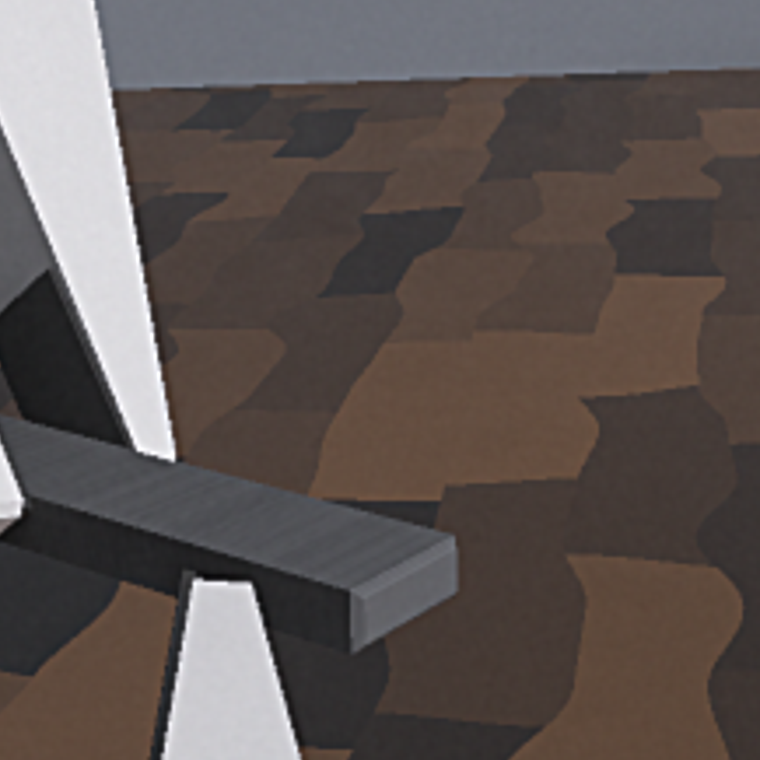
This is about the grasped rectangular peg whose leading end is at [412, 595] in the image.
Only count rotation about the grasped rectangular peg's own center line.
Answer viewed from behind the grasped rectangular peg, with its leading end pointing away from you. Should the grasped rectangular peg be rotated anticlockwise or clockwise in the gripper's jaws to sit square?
anticlockwise
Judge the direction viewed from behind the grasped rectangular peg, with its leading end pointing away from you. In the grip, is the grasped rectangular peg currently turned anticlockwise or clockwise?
clockwise
